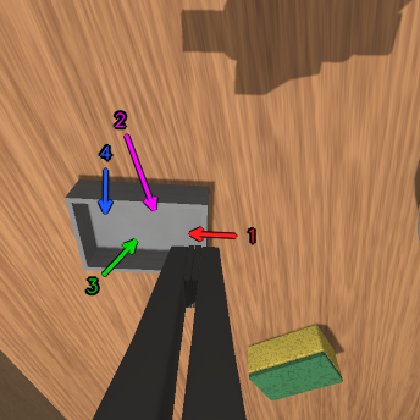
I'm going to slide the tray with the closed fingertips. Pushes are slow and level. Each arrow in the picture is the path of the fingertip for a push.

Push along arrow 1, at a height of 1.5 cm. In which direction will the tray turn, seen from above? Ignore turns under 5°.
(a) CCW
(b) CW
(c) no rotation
c
